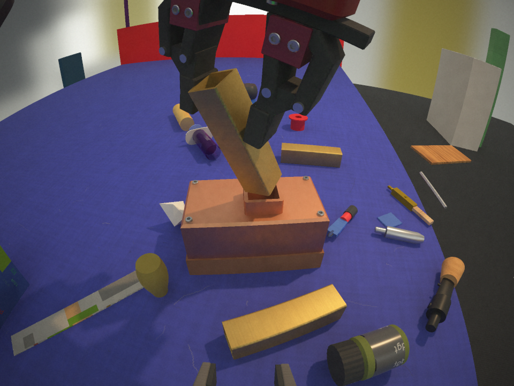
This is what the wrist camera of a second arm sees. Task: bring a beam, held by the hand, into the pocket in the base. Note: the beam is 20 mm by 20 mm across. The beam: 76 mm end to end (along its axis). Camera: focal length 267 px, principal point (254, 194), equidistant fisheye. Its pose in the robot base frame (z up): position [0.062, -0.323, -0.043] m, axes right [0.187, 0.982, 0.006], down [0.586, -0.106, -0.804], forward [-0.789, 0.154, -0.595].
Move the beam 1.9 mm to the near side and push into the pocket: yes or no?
No. That move goes the wrong way. Swing the beam's upper end 20 degrees right and 11 degrees to the far side, pivoting on its tip. Roll it 36 degrees counterclockwise, as seen from its upper end. Shift the beam 1.9 mm to the far side. Then guide it straight in.
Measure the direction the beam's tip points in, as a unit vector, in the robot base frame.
[-0.10, 0.38, -0.92]
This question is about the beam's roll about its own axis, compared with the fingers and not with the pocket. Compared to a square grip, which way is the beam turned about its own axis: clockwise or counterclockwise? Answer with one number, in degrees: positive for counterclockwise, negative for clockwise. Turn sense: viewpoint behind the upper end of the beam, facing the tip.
5
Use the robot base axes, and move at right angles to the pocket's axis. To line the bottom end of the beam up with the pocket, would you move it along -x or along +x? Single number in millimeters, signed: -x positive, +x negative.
2.0
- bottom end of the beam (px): (263, 182)
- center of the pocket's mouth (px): (262, 190)
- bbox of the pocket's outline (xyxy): [246, 181, 279, 200]
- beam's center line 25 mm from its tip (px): (249, 154)
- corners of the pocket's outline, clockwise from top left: (246, 182), (275, 181), (279, 198), (248, 200)
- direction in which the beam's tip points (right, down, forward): [0.35, 0.64, 0.69]
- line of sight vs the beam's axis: 48 degrees
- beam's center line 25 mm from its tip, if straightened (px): (264, 148)
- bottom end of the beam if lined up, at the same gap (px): (262, 180)
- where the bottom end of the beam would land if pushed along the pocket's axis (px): (262, 191)
